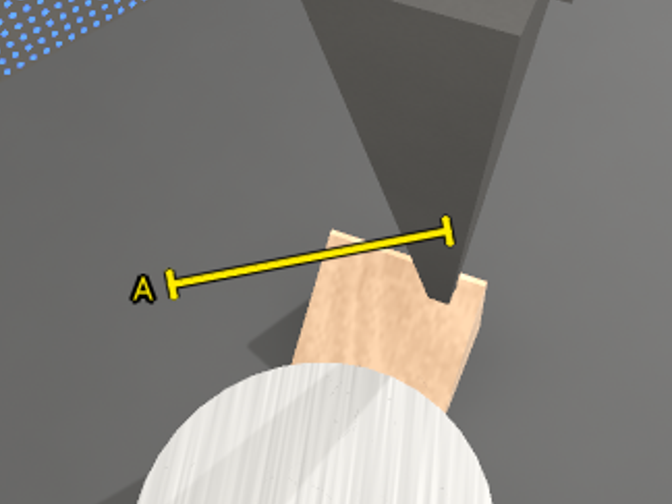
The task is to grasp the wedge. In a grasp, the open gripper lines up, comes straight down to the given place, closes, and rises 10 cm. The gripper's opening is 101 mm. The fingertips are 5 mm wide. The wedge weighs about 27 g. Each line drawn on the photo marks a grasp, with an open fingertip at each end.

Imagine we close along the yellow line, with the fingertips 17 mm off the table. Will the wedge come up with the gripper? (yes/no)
no
